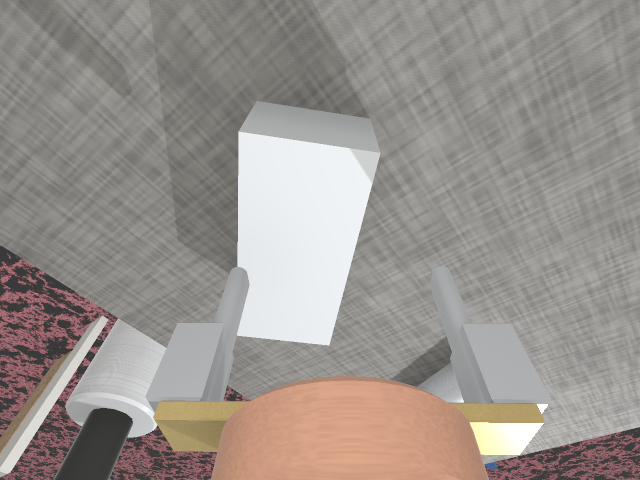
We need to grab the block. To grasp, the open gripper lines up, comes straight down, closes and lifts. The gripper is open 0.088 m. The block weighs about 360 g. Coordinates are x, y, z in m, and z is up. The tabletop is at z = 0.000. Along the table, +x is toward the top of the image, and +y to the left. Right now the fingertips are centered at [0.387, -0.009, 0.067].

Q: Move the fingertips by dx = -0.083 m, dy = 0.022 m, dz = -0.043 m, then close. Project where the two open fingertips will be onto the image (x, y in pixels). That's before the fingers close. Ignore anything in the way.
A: [243, 321] and [364, 321]

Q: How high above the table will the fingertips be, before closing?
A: 0.024 m

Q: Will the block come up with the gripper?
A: No.

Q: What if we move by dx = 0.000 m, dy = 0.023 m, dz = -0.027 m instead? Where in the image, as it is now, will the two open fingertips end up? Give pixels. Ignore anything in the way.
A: [215, 243] and [376, 242]

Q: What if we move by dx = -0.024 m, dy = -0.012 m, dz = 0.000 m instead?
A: [277, 311] and [445, 312]

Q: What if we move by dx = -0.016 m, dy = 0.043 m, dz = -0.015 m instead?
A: [179, 279] and [339, 278]

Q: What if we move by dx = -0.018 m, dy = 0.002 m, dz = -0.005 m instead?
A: [250, 295] and [417, 295]
